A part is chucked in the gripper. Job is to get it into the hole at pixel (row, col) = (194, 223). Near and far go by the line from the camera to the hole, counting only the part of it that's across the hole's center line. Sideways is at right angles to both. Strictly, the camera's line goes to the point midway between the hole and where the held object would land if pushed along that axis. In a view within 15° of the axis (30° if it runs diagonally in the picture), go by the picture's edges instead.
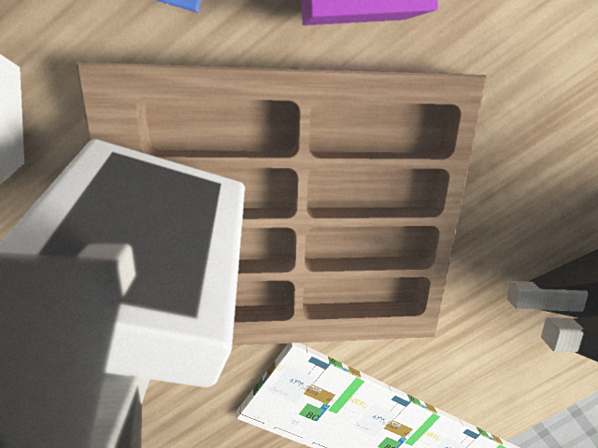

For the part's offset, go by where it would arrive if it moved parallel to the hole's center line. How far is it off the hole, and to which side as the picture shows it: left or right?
18.2 mm to the left
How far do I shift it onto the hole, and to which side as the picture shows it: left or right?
18.2 mm to the right
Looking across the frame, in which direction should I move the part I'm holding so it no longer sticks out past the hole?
To the right.
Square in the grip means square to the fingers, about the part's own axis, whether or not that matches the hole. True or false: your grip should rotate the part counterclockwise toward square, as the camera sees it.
True
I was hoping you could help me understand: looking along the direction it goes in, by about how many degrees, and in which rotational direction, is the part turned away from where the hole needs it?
19° clockwise
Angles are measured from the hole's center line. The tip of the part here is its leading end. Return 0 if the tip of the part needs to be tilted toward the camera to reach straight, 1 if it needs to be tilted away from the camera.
1
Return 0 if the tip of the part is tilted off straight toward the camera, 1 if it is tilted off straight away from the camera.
0
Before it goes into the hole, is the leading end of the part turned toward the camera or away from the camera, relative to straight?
toward
